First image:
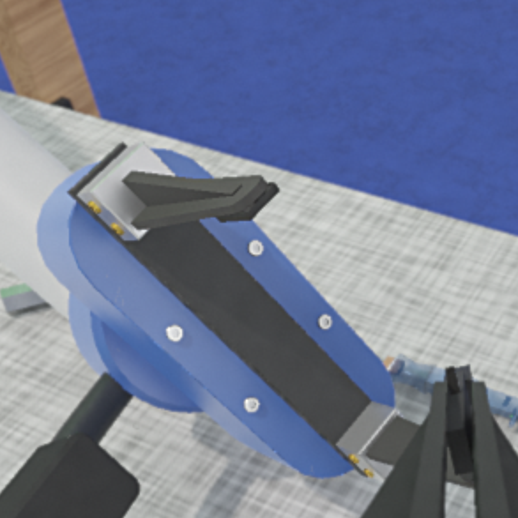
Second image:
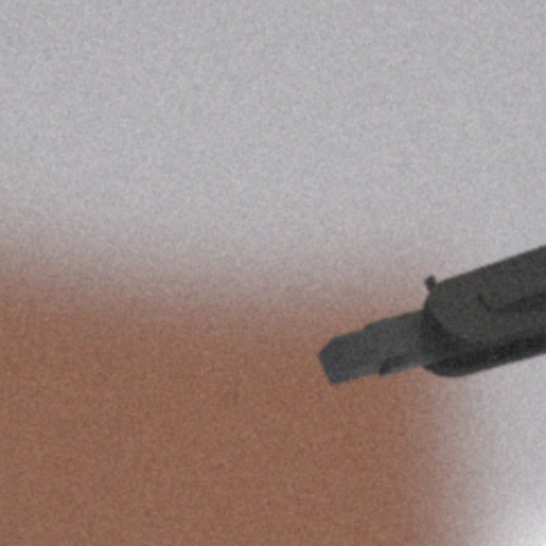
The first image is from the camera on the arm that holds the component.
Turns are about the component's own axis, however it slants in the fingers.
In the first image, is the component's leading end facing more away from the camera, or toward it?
away
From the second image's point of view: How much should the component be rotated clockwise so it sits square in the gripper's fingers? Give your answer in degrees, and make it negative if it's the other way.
-12
